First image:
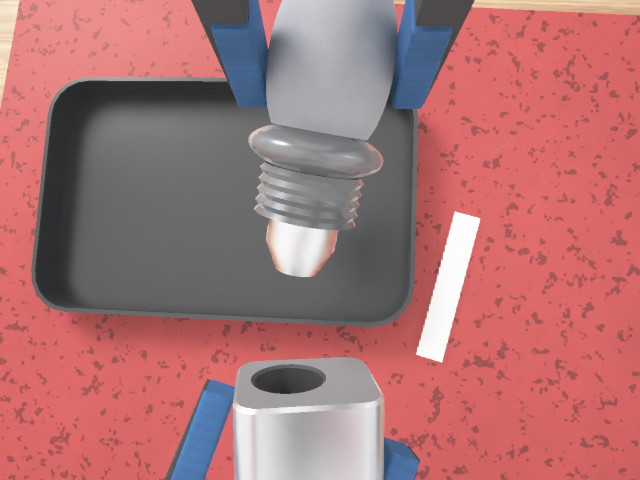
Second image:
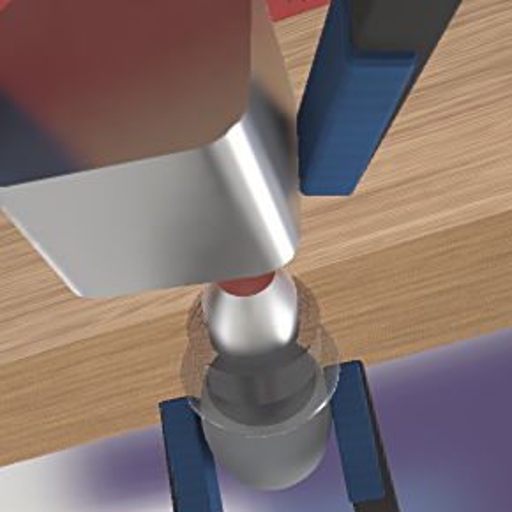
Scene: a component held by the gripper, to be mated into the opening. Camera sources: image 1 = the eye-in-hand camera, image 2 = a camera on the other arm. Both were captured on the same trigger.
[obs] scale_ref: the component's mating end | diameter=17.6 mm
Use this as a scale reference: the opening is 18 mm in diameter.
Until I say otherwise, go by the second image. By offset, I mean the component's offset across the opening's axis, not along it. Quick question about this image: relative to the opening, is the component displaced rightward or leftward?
It's displaced leftward.
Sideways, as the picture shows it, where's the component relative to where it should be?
Too far left
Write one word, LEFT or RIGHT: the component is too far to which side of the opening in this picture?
LEFT
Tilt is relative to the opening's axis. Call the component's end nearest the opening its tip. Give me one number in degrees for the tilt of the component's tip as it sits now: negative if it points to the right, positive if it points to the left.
-12°
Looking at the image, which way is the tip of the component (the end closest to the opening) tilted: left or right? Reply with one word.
right
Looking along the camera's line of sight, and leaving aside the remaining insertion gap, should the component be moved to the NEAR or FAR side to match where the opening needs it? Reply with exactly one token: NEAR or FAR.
NEAR
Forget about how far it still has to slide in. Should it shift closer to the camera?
Yes
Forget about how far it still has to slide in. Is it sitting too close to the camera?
No
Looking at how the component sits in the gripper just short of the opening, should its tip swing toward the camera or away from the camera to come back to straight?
Its tip should swing 4° toward the camera.
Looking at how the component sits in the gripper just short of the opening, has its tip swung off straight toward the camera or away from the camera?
Its tip has swung 4° away from the camera.
